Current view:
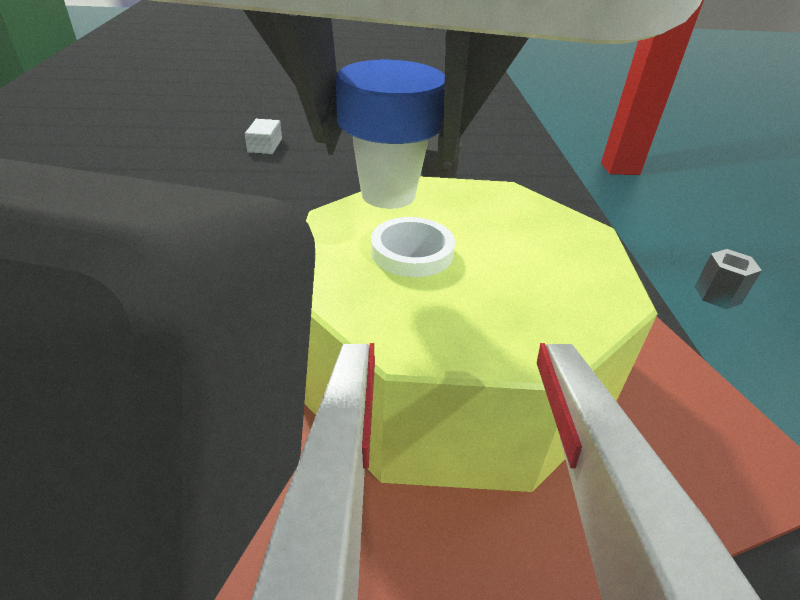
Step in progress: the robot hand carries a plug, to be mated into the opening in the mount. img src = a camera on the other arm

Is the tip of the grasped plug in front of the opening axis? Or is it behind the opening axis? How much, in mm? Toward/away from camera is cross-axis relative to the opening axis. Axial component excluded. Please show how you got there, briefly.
Leading end at (388, 195), opening at (413, 238)
Gap along the axis ≈ 23.3 mm
Pushed straight in, it lands at (386, 246)
Its miss has a component of 8.8 px toward the viewer
Scale that way ≈ 1.33 px/mm
Offset = 8.8 / 1.33 = 6.6 mm
Answer: 6.6 mm in front
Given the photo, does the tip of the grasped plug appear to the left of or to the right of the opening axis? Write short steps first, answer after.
Leading end at (388, 195), opening at (413, 238)
Gap along the axis ≈ 23.3 mm
Pushed straight in, it lands at (386, 246)
Its miss has a component of 25.9 px to the left
Scale that way ≈ 2.4 px/mm
Offset = 25.9 / 2.4 = 10.8 mm
Answer: left
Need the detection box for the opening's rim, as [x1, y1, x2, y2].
[380, 221, 445, 257]
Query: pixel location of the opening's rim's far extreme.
(413, 221)
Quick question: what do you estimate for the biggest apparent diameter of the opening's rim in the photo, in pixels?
65
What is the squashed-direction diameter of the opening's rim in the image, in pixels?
35
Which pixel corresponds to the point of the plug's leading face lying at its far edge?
(389, 183)
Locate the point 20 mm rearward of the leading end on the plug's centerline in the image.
(390, 145)
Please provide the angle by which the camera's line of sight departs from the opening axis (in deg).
57
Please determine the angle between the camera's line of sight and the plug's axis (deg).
62
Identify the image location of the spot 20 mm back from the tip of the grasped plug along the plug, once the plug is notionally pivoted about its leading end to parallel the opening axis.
(390, 145)
